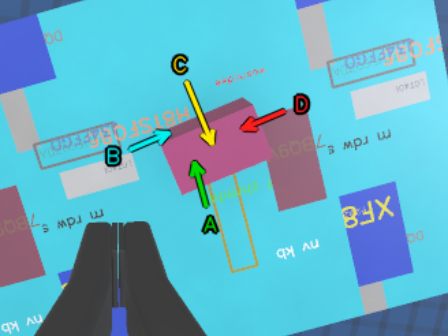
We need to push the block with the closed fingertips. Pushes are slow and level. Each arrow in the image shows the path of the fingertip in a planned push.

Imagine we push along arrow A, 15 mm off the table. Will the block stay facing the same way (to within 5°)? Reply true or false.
false
